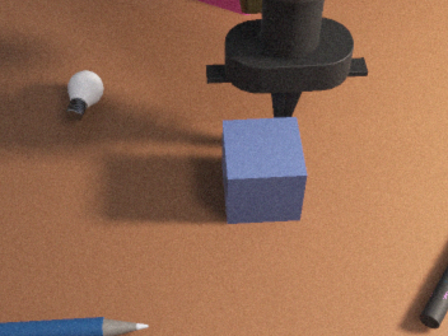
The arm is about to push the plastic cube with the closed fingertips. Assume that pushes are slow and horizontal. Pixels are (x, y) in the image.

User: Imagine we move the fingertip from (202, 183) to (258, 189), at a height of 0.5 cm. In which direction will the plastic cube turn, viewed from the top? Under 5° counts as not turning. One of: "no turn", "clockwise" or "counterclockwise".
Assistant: no turn
